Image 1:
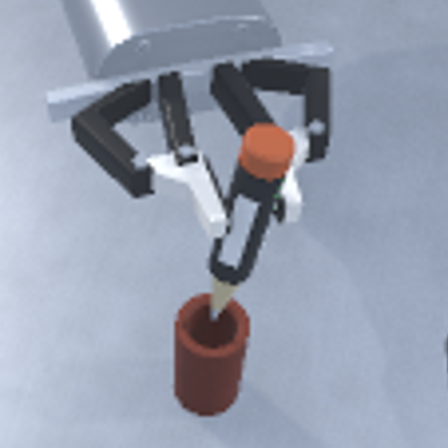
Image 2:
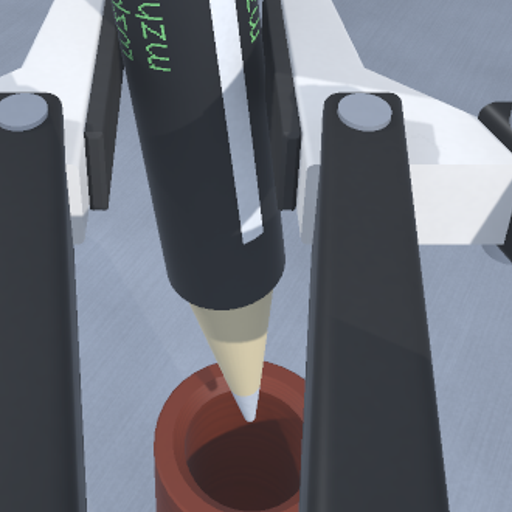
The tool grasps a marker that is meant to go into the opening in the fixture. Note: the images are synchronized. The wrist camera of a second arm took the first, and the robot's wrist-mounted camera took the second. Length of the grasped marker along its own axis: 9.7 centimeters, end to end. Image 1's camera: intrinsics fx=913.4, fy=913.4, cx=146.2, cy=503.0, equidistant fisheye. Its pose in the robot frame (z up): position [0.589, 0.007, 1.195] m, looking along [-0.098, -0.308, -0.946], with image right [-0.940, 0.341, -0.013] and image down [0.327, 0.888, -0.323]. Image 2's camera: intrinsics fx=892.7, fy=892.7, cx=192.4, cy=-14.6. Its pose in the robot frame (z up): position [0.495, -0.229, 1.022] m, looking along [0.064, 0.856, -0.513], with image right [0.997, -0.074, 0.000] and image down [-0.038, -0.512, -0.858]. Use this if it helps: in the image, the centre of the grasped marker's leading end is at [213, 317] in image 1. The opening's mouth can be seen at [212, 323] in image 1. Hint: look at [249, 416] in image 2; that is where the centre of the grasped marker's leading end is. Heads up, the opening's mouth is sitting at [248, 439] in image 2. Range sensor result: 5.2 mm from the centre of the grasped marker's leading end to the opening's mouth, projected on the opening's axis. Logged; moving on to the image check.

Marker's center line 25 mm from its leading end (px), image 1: [225, 279]
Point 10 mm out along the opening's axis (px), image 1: [214, 310]
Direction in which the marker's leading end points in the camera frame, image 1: [-0.11, 0.35, 0.93]
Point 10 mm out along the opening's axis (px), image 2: [250, 398]
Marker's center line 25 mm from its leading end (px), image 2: [232, 303]
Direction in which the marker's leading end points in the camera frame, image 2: [0.13, 0.85, 0.51]
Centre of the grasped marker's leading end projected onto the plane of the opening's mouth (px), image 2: [248, 437]
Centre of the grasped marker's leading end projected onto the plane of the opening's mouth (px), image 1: [212, 324]

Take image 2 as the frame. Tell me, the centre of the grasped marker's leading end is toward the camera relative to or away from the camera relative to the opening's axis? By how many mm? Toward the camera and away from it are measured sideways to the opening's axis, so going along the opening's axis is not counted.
0.3 mm away

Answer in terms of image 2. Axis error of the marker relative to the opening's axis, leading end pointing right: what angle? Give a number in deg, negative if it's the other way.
+7

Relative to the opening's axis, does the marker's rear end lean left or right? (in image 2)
Left

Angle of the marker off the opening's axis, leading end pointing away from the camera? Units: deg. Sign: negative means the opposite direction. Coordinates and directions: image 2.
+1
